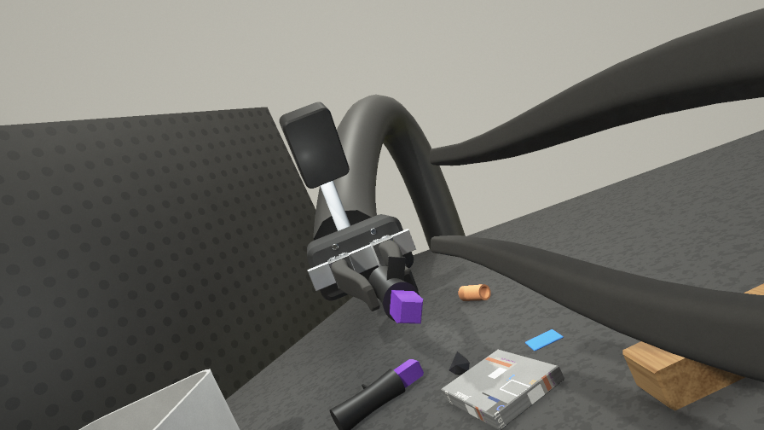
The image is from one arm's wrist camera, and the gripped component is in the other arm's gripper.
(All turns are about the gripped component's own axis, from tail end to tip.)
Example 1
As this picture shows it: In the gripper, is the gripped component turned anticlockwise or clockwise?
Clockwise
